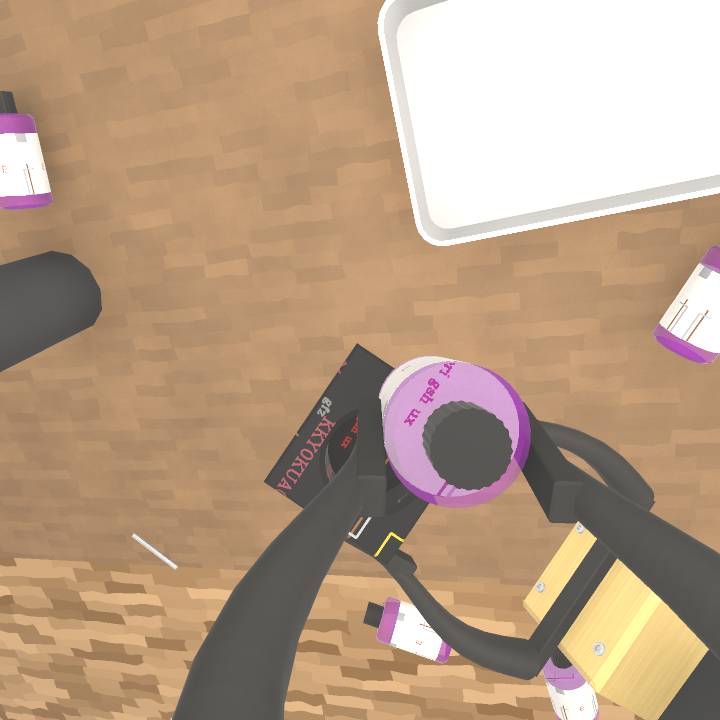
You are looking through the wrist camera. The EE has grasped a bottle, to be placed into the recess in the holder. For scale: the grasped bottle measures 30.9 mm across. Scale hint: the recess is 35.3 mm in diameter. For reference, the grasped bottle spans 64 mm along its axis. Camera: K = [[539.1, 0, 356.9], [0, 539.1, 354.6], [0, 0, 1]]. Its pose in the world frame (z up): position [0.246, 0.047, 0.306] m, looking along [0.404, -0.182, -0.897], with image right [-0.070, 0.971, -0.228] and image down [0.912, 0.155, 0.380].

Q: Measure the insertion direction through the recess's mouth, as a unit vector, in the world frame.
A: [0.40, -0.19, -0.90]
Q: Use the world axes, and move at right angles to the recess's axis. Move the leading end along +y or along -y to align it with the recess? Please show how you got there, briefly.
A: Move right ≈ -15.3 mm, along [-0.07, 0.97, -0.23]
Move toward the bottom of the picture ≈ 22.6 mm, along [0.92, 0.15, 0.37]
y: -15.3 × 0.97 + 22.6 × 0.15 = -11.5 mm
Answer: -y
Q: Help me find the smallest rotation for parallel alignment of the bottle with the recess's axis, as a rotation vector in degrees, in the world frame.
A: [-1, -1, 0]
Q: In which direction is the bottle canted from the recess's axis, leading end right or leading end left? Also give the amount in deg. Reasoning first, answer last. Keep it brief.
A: Leading end at (428, 406)
50 mm back along its center line: (457, 435)
If it were straight, that would be at (460, 430)
The difference has a component of 3.1 px left
At about 4.71 px/mm, that's 3.1 / 4.71 = 0.7 mm
Its tail end leans asin(0.7 / 50) = 1° that way, so its leading end points right
Answer: 1 degree right
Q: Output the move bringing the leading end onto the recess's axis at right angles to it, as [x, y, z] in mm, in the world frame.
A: [21.8, -11.4, 12.0]
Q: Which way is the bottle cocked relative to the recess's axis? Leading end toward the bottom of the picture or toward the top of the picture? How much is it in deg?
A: 1 degree up
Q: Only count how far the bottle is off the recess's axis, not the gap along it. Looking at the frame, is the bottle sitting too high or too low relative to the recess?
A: Too high
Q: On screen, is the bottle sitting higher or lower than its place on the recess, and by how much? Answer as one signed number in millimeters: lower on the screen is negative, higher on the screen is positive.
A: +22.6 mm
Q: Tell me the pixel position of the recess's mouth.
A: (374, 461)
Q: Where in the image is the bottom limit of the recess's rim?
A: (374, 511)
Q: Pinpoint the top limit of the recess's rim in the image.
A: (374, 412)
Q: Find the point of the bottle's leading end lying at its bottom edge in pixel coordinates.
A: (427, 449)
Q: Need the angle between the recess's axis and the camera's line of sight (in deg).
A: 12
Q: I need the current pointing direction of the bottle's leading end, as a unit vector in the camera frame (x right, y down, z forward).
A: [0.01, -0.03, 1.00]
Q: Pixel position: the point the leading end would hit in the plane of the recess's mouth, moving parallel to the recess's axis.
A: (417, 398)
